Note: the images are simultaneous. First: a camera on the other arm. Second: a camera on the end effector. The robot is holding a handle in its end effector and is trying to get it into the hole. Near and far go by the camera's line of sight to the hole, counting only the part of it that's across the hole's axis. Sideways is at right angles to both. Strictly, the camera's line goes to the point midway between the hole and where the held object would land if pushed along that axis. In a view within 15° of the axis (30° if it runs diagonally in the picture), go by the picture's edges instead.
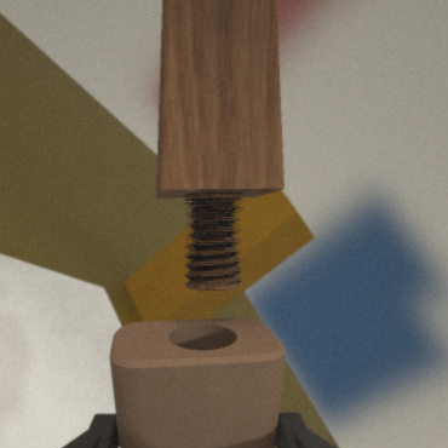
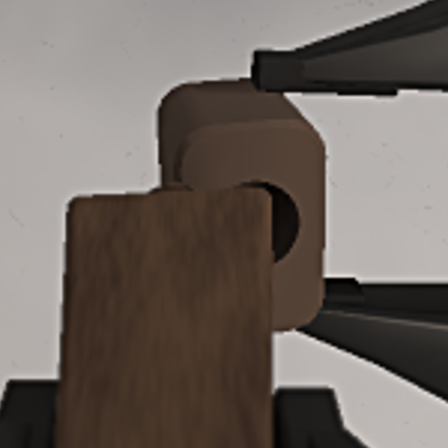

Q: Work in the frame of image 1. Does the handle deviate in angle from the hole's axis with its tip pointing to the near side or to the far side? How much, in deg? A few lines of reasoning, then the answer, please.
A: Tip at (213, 286)
50 mm back along its center line: (213, 69)
If it were straight, that would be at (217, 61)
The difference has a component of 6.3 px to the far side
At about 1.09 px/mm, that's 6.3 / 1.09 = 5.8 mm
Its back end leans asin(5.8 / 50) = 7° that way, so its tip points to the near side
So: Near side, 7°

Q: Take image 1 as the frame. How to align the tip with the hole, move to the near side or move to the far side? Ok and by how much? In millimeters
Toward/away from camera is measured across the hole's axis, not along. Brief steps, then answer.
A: Image 1: tip at (213, 286), hole at (202, 336)
Image 2: tip at (174, 226), hole at (252, 226)
Let g be the gap along the axis, d the offset away from image 1's camera, and s the offset to the right in image 1
s ≈ 2.7 mm
In image 1 it looks 13.6 mm out along the axis: 0.93 g + 0.38 d - 0.01 s = 13.6
In image 2 it looks -11.6 mm across the axis (right is positive): -0.85 d + 0.53 s = -11.6
Solving: g = 8.4 mm, d = 15.3 mm
So: Near side, 15.3 mm
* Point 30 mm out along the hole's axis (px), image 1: (203, 207)
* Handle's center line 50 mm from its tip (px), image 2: (170, 378)
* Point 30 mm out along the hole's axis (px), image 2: (288, 298)
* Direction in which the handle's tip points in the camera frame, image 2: [0.03, -0.41, 0.91]
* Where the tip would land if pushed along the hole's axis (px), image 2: (169, 208)
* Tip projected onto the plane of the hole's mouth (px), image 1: (212, 315)
